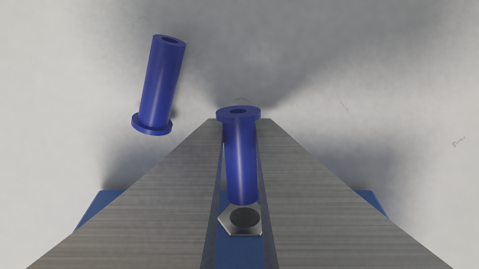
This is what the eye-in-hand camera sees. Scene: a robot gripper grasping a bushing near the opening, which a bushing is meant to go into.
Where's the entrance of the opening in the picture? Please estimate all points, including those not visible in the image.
(244, 217)
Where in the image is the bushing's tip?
(243, 197)
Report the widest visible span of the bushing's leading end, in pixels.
30 px
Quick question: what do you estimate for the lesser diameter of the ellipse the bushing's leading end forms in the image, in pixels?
16 px
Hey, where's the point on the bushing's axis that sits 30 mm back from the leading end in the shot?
(238, 120)
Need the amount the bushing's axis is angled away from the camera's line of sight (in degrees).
59 deg
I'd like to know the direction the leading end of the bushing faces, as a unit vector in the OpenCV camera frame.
[0.05, 0.94, 0.34]
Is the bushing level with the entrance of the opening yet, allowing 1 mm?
no
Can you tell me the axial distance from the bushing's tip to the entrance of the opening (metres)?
0.009 m
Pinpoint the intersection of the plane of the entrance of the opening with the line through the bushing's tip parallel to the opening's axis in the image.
(242, 216)
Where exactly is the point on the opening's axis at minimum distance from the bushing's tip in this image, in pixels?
(245, 198)
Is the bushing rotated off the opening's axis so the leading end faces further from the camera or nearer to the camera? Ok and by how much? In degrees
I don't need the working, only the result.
nearer, 7 deg
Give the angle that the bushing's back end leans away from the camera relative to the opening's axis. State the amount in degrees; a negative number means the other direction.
7
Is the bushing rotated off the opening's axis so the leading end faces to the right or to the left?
right
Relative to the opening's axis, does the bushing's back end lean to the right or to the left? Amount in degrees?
left, 3 deg
